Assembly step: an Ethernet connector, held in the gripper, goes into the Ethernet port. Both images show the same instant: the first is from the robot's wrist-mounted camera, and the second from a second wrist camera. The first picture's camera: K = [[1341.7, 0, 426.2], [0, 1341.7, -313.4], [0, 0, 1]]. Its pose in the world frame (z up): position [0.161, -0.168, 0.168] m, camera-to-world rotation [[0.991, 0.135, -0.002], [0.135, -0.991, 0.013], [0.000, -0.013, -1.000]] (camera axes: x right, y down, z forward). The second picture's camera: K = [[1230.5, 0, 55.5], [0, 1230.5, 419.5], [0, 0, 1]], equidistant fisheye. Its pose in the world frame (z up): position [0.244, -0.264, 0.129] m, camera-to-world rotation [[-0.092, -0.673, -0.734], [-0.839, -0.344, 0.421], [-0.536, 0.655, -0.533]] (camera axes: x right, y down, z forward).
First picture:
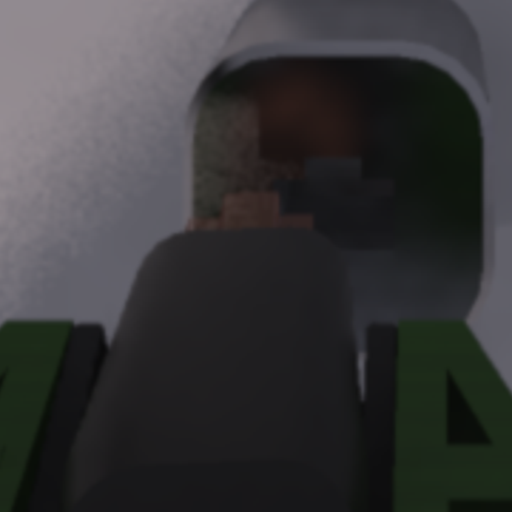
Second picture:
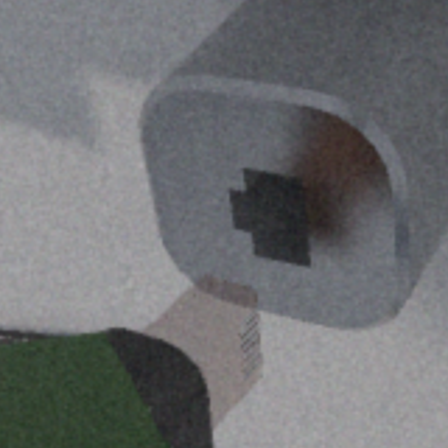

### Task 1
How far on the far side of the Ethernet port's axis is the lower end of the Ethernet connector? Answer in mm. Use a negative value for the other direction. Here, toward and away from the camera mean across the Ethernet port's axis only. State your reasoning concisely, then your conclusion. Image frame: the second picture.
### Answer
The second picture: tip at [235, 324], Ethernet port at [277, 218]
The first picture: tip at [251, 251], Ethernet port at [333, 214]
Let g be the gap along the axis, d the offset away from the second picture's camera, and s the offset to the right in the second picture
s ≈ 3.3 mm
In the second picture it looks 12.0 mm out along the axis: 0.7 g + 0.72 d - 0.01 s = 12.0
In the first picture it looks -7.0 mm across the axis (right is positive): -0.92 d - 0.4 s = -7.0
Solving: g = 10.8 mm, d = 6.2 mm
Answer: 6.2
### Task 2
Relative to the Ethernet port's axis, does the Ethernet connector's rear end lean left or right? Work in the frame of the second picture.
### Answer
left
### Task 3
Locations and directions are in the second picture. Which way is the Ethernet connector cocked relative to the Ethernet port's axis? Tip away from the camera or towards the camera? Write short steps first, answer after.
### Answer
Tip at [235, 324]
10 mm back along its center line: [184, 375]
If it were straight, that would be at [191, 383]
The difference has a component of 1.8 px towards the camera
At about 5.84 px/mm, that's 1.8 / 5.84 = 0.3 mm
Its rear end leans asin(0.3 / 10) = 2° that way, so its tip points away from the camera
Answer: away
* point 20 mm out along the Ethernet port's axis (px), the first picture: [317, 302]
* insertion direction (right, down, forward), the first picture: [0.00, 0.01, 1.00]
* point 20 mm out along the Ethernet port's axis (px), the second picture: [193, 327]
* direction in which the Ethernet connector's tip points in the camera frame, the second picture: [0.61, -0.57, 0.55]
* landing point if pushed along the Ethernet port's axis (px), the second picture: [277, 266]
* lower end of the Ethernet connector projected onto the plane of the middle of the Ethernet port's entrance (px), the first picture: [265, 207]
